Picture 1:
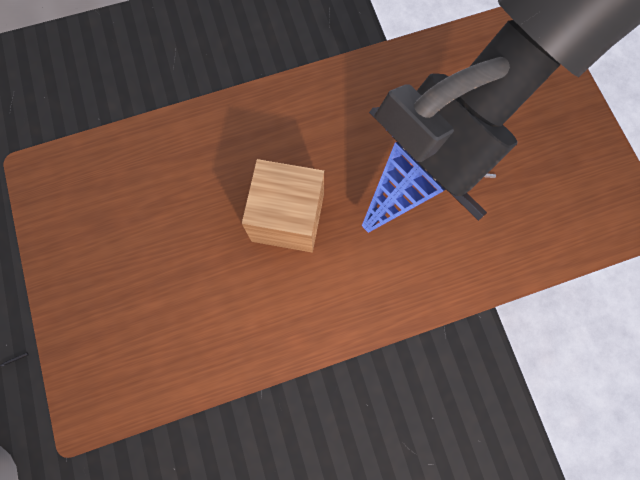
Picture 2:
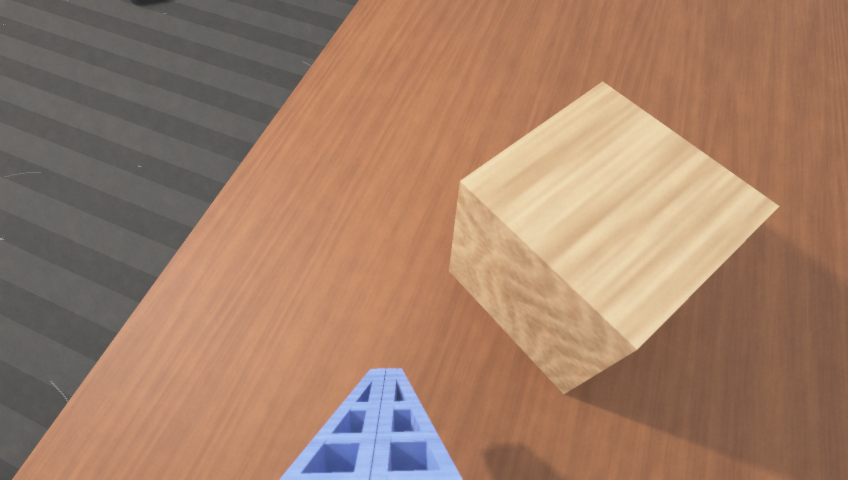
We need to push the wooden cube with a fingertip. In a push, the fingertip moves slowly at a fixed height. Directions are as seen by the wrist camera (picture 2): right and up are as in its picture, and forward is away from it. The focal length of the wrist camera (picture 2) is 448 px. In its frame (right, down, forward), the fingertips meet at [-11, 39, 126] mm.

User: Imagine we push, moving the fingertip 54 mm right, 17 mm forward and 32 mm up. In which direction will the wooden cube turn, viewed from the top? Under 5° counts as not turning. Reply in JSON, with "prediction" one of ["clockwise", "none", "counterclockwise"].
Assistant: {"prediction": "none"}

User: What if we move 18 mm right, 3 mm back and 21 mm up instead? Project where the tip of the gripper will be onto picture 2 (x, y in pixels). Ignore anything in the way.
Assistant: [449, 304]

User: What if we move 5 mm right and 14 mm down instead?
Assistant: [402, 426]

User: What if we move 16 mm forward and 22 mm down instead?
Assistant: [390, 431]

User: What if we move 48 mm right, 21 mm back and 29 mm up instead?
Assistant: [580, 282]

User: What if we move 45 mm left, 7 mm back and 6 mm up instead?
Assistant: [213, 362]
